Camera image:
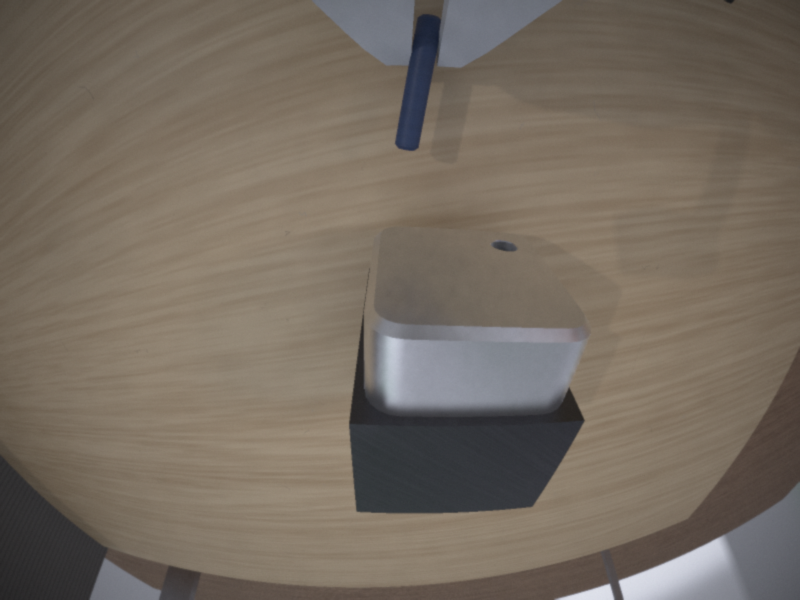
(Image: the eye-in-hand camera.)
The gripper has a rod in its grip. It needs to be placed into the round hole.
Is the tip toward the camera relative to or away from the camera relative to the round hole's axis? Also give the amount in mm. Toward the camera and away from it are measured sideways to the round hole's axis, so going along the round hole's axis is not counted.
Away, 6.5 mm
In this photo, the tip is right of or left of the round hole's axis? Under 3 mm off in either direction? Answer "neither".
Left
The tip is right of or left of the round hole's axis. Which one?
Left
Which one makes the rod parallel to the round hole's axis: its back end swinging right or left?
Left
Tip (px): x=406, y=149
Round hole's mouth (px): x=504, y=245
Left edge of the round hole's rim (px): x=491, y=243
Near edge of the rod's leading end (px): x=404, y=150
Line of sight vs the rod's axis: 83°
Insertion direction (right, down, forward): [-0.04, 0.85, 0.53]
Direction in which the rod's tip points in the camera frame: [-0.16, 0.83, 0.53]
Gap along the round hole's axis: 23.1 mm
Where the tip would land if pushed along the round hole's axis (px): x=402, y=225
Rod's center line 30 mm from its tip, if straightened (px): x=411, y=44
